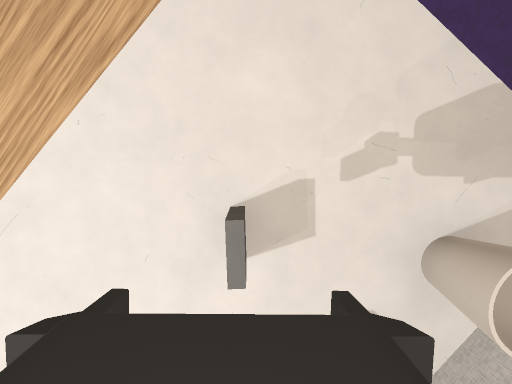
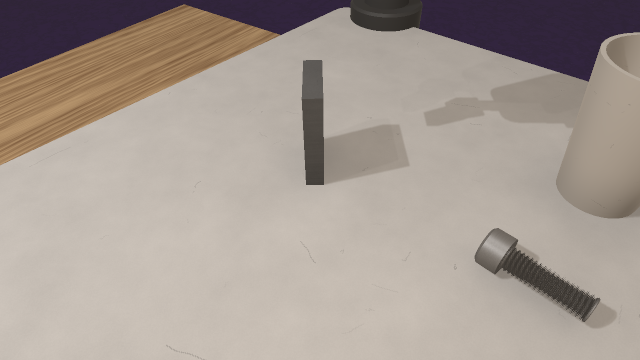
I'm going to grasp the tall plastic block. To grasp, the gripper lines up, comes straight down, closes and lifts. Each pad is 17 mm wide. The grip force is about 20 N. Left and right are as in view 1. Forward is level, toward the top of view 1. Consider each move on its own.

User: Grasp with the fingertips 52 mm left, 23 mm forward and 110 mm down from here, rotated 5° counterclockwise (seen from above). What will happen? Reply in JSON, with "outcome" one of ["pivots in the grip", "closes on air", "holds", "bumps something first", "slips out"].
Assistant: {"outcome": "bumps something first"}

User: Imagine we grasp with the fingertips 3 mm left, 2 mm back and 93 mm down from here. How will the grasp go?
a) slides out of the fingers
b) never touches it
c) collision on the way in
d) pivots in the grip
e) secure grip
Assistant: a

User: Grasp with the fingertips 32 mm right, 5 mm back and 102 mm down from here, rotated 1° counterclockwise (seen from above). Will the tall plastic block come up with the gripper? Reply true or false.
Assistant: false
